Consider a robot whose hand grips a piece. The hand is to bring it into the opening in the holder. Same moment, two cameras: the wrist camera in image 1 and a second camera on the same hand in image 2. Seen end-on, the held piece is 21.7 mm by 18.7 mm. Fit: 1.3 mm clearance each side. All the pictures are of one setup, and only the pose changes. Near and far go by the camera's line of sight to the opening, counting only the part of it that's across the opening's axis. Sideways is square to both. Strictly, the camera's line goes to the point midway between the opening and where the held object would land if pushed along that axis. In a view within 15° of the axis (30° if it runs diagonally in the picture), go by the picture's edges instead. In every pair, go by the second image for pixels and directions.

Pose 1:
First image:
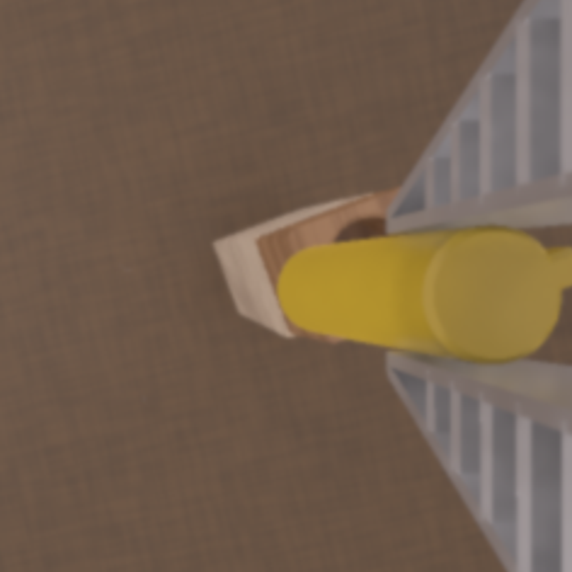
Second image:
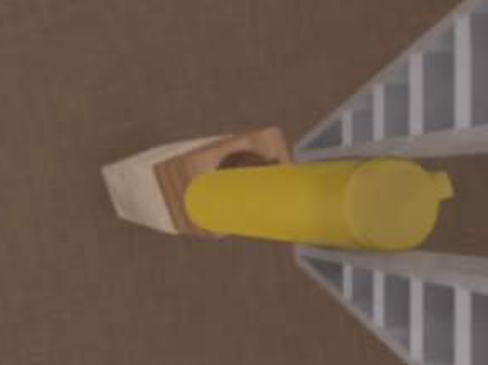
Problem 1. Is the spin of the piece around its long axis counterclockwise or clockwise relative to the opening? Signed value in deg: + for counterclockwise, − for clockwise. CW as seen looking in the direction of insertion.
-1
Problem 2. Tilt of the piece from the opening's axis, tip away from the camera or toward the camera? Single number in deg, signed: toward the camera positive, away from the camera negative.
0

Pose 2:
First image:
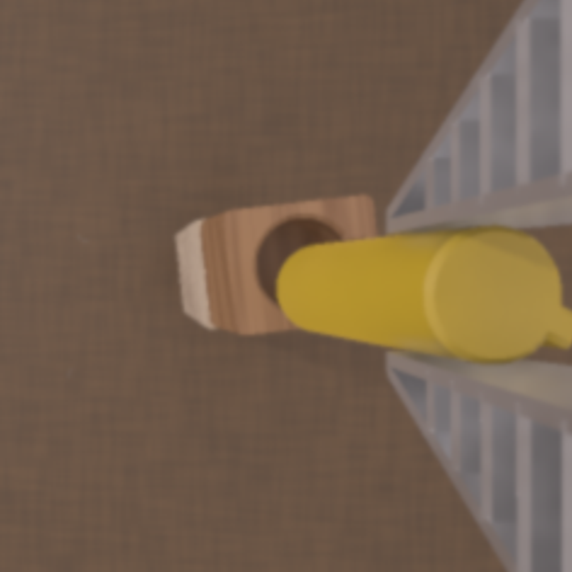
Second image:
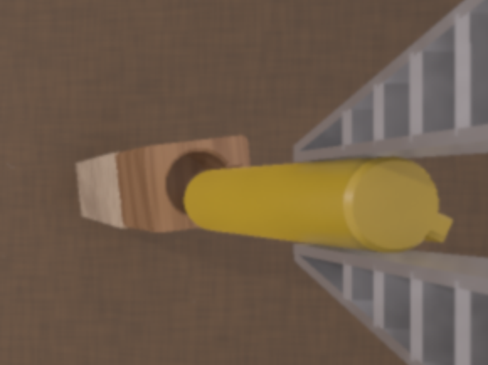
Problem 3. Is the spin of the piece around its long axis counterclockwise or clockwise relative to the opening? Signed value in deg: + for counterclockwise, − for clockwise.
-31
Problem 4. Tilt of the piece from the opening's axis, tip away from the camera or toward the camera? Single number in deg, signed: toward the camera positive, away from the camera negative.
0

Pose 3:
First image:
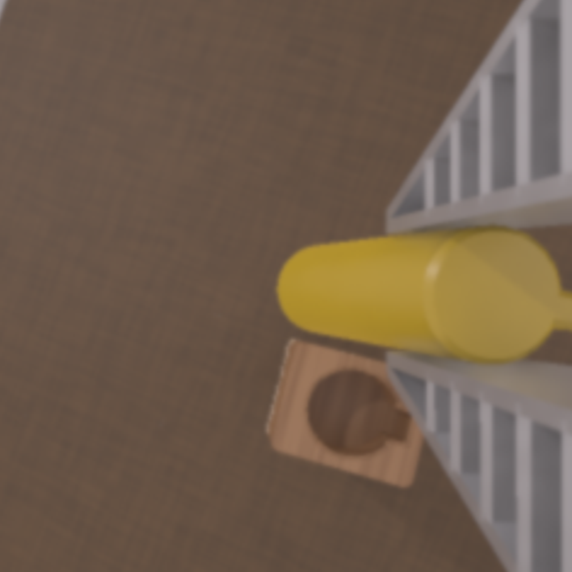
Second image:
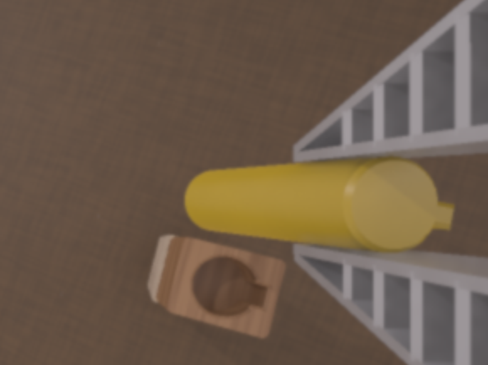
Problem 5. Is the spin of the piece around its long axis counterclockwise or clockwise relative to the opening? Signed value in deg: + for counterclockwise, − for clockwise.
3
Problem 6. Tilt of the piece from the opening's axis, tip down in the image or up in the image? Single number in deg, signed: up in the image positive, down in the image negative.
4

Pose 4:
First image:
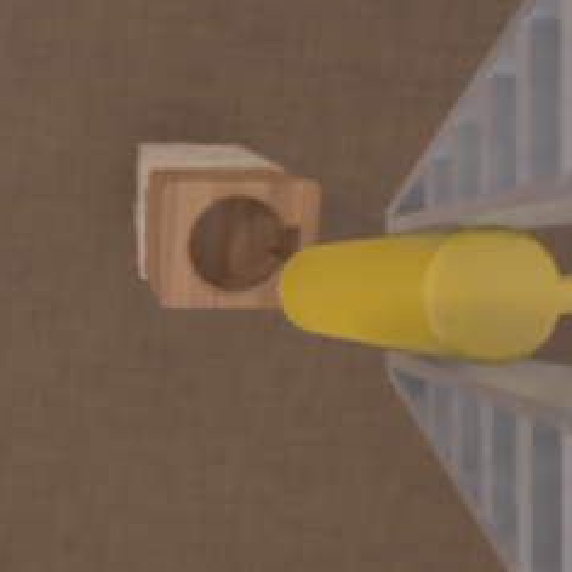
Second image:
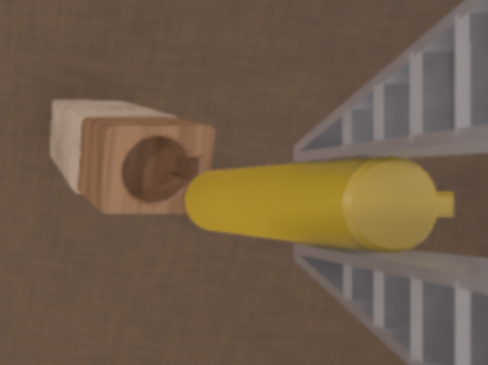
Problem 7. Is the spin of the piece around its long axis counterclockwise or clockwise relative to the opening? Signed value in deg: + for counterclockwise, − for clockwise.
0
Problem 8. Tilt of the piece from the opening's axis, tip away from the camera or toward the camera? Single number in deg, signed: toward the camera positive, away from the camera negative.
-6

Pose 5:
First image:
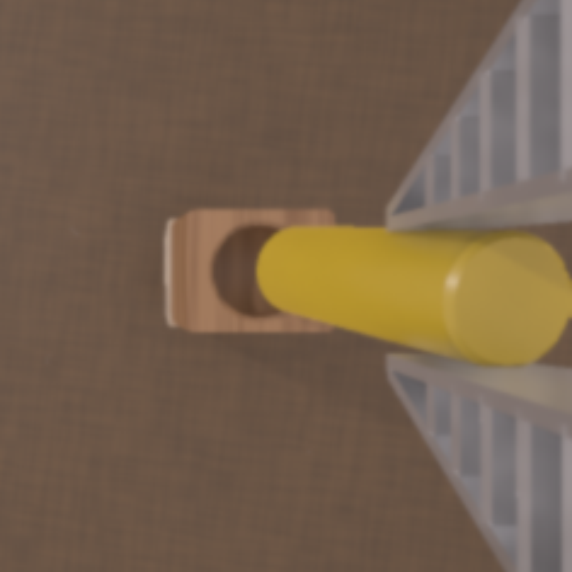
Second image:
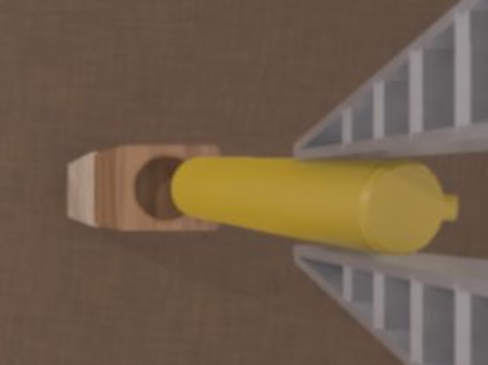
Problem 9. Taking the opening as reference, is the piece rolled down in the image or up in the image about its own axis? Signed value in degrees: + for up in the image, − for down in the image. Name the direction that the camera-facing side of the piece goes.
0
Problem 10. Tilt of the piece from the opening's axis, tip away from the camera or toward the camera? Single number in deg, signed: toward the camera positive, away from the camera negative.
9
